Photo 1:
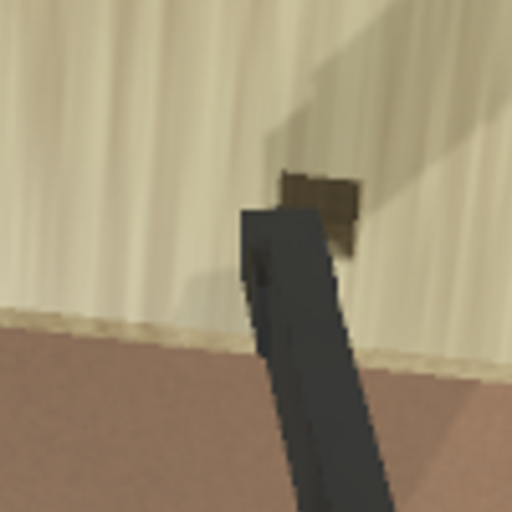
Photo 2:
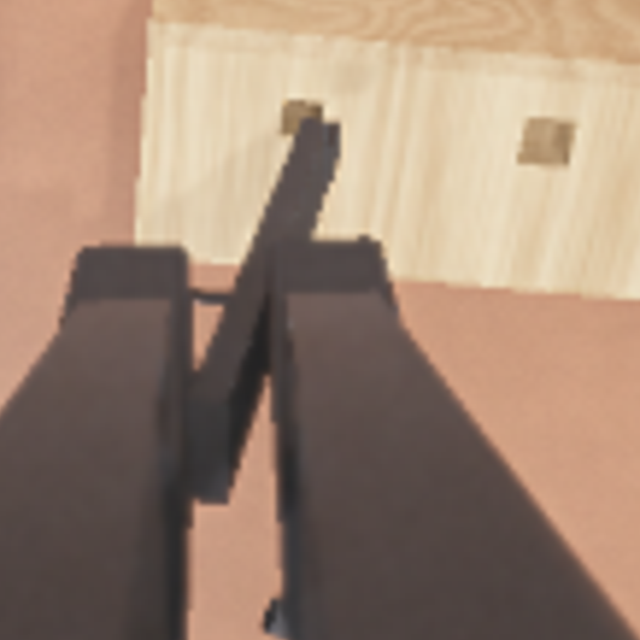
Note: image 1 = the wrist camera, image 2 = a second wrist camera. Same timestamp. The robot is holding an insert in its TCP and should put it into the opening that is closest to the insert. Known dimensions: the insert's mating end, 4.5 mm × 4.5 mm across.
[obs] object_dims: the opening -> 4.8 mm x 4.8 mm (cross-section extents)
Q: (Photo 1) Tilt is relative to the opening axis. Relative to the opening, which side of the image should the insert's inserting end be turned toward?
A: Right
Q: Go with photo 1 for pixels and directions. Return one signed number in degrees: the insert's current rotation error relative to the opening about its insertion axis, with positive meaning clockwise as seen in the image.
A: -6
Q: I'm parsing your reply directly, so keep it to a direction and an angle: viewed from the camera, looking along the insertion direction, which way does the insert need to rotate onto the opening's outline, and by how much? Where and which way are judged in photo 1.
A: clockwise 6°
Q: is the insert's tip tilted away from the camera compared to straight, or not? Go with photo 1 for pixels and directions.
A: no
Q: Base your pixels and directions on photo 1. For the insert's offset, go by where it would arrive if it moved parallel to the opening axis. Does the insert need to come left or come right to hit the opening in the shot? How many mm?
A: Right, 2.1 mm
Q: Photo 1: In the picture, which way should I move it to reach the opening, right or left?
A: right
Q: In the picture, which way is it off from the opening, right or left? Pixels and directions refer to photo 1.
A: left
